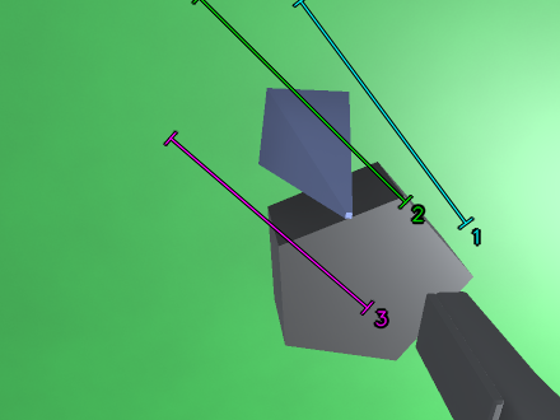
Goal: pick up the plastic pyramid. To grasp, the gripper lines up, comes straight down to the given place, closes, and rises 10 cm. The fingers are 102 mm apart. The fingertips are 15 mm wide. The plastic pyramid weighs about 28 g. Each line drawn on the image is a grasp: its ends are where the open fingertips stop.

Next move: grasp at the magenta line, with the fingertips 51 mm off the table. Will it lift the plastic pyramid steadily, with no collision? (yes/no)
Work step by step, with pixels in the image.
Open fingertips: [170, 138] and [367, 307]
Way in: clear.
Between the pads: nothing. They close 10 mm to the side of it.
Answer: no
